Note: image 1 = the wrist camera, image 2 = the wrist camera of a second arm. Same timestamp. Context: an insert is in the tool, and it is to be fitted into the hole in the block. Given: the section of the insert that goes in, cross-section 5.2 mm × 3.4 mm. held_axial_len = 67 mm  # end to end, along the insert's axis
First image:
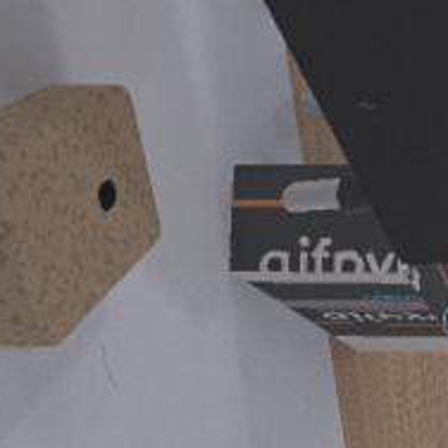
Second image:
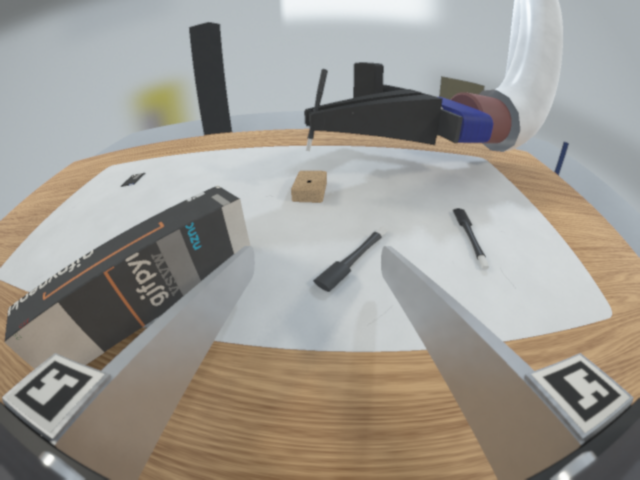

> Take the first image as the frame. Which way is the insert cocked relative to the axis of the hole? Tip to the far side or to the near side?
far side

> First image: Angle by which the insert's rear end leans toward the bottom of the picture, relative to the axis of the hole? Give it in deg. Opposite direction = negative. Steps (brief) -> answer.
Tip at (292, 197)
10 mm back along its center line: (351, 192)
If it were straight, that would be at (360, 197)
The difference has a component of 4.8 px toward the top of the picture
At about 7.19 px/mm, that's 4.8 / 7.19 = 0.7 mm
Its rear end leans asin(0.7 / 10) = 4° that way, so its tip points toward the bottom of the picture
So: -4
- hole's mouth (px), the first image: (107, 195)
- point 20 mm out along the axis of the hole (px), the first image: (243, 196)
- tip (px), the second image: (307, 150)
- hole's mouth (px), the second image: (309, 181)
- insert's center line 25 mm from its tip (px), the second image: (314, 120)
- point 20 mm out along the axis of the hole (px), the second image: (308, 159)
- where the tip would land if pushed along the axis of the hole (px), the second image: (309, 181)
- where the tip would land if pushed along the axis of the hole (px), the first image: (107, 195)

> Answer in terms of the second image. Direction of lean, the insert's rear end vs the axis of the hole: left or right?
right

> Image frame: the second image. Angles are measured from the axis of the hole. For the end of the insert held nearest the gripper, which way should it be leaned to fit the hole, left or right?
left
